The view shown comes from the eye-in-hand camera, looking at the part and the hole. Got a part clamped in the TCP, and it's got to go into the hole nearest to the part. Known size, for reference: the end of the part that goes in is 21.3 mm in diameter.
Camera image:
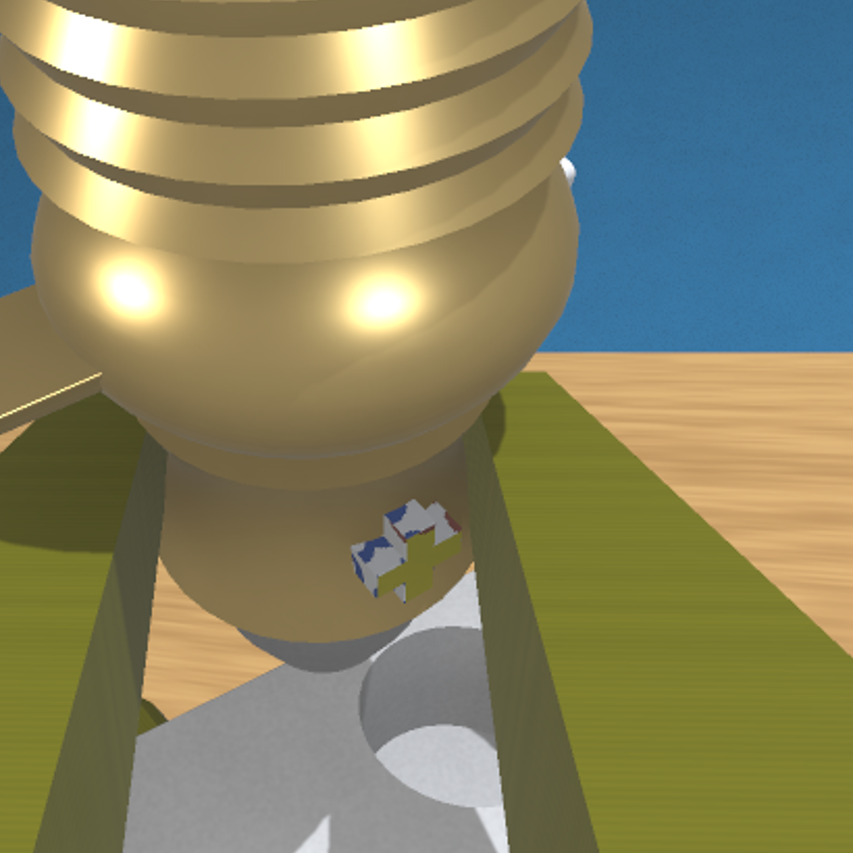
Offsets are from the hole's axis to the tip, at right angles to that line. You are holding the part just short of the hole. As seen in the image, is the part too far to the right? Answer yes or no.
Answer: No

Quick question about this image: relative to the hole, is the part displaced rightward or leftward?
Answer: It's displaced leftward.

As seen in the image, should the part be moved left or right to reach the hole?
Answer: Right

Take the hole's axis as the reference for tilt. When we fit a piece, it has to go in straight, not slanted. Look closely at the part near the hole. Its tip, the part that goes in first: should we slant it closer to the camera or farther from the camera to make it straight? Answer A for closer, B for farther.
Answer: A
